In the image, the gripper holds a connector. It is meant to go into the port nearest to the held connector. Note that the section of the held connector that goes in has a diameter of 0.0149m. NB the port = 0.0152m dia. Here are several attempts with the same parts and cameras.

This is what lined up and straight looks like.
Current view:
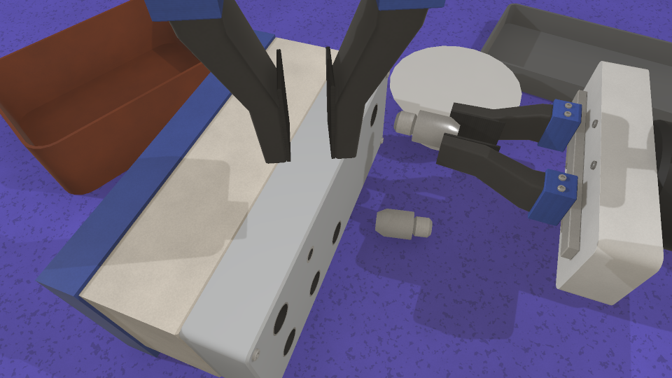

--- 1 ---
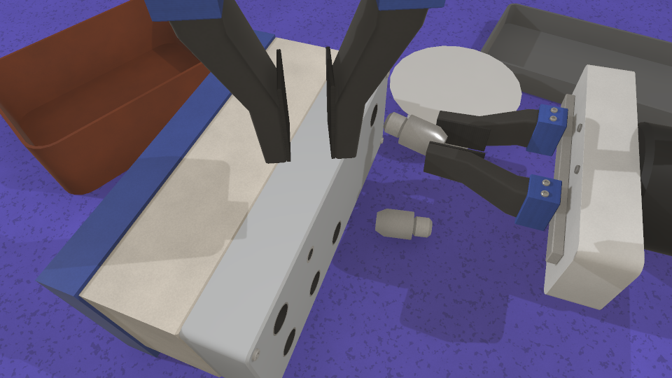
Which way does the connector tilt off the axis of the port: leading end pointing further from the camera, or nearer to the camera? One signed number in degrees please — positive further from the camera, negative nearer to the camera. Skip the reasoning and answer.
+2.4

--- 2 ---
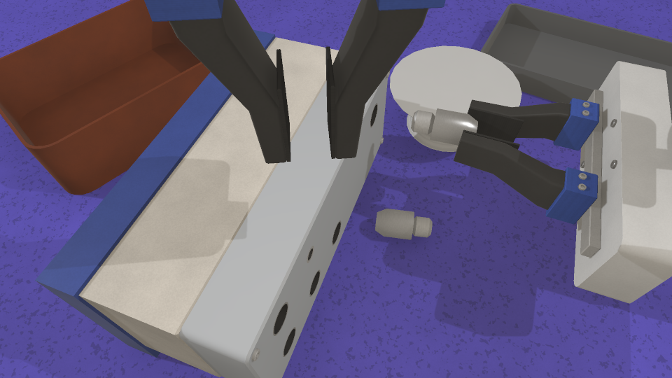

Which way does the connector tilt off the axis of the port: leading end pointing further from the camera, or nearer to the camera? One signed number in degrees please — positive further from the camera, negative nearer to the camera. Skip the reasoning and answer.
-3.1

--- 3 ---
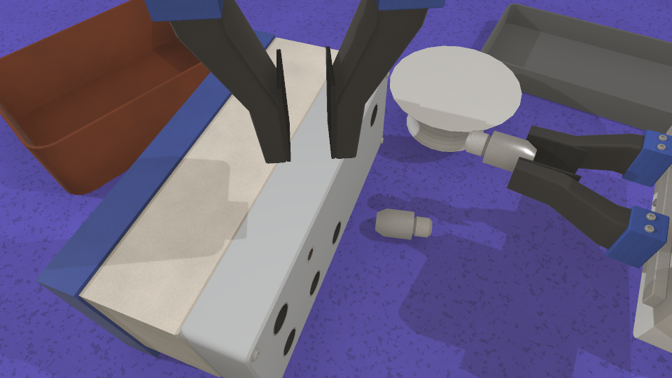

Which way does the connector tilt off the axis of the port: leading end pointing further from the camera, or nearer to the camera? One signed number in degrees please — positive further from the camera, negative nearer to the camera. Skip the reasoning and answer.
+7.9

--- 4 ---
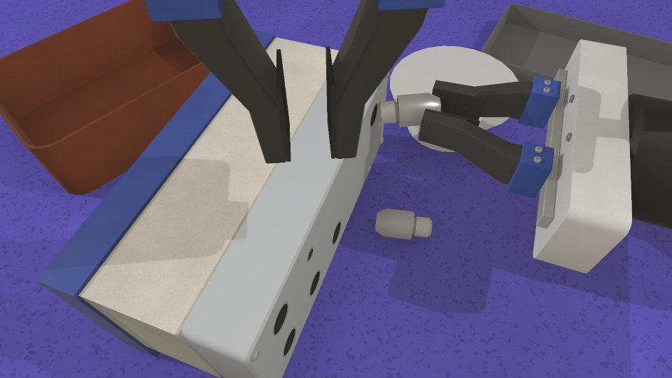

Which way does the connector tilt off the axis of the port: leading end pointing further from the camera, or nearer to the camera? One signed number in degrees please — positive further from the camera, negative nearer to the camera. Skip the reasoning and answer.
-10.9

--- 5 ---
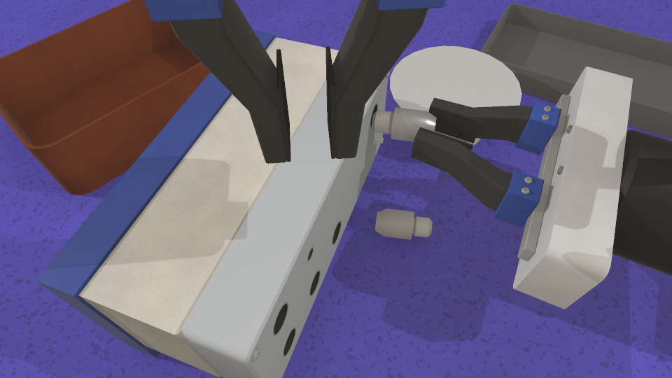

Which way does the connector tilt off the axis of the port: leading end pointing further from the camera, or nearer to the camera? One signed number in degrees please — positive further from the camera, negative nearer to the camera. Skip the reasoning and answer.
-2.9
